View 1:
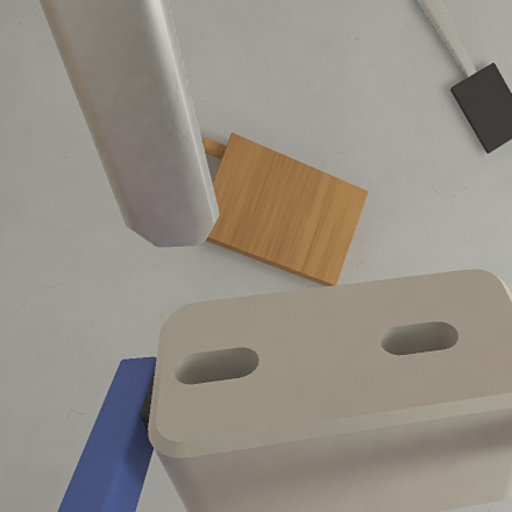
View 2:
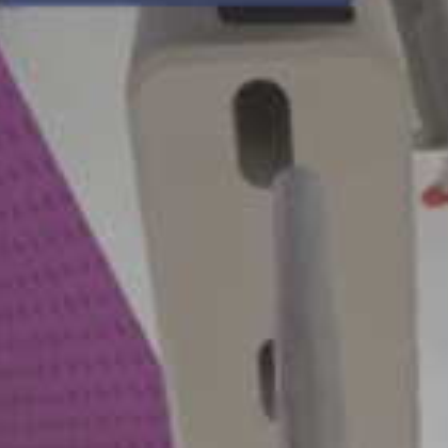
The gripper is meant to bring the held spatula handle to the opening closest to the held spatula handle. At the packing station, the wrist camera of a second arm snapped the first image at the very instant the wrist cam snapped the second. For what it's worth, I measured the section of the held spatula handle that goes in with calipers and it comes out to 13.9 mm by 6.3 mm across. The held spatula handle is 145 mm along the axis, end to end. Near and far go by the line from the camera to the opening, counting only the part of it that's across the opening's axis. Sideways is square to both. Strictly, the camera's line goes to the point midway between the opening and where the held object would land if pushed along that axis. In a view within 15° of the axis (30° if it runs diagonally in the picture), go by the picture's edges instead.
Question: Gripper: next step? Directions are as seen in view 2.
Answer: Twist the held spatula handle 6° counterclockwise, as seen from its rear end. Shift the held spatula handle 3.6 mm left. Then push it straight in.
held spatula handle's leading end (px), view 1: [179, 239]
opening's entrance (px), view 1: [216, 365]
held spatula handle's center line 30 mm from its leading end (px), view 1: [113, 27]
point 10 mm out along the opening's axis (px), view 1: [204, 326]
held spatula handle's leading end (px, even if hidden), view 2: [295, 207]
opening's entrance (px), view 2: [263, 135]
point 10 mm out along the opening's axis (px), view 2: [264, 163]
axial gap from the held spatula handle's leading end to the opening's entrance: 25.5 mm
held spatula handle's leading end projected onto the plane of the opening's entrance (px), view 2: [289, 130]
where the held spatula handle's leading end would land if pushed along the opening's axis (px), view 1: [214, 351]
